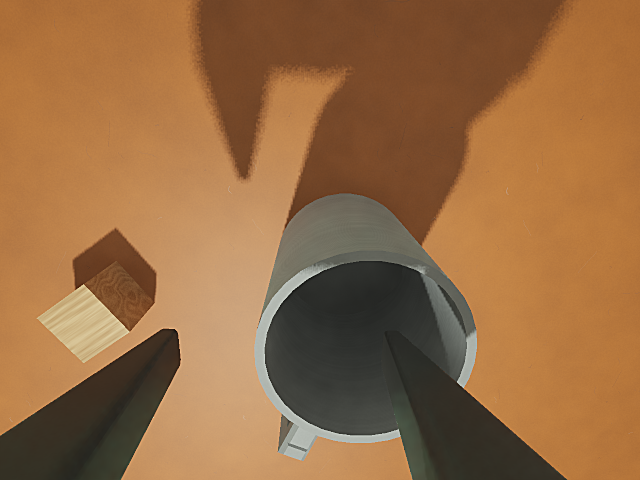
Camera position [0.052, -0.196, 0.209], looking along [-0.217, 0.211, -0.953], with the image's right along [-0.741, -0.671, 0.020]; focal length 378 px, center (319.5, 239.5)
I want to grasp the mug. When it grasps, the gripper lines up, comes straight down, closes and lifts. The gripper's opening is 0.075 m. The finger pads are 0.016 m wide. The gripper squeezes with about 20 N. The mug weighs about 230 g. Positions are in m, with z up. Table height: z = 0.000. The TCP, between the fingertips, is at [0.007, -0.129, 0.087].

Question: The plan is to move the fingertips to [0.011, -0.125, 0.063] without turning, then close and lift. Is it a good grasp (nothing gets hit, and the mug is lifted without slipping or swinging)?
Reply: Yes.

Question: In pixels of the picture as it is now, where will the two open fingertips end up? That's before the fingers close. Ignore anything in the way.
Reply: [185, 316] and [360, 317]

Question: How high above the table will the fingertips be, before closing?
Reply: 0.063 m

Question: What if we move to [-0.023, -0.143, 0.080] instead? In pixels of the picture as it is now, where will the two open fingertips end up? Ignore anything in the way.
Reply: [270, 357] and [458, 359]

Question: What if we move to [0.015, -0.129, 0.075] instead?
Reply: [173, 318] and [363, 319]

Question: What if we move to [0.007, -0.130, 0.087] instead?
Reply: [181, 343] and [385, 345]

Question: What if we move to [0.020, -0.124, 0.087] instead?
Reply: [142, 334] and [348, 335]

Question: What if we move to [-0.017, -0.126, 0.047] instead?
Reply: [245, 331] and [399, 332]

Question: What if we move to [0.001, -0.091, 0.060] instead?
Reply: [161, 374] and [323, 375]

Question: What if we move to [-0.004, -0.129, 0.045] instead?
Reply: [227, 309] and [382, 311]
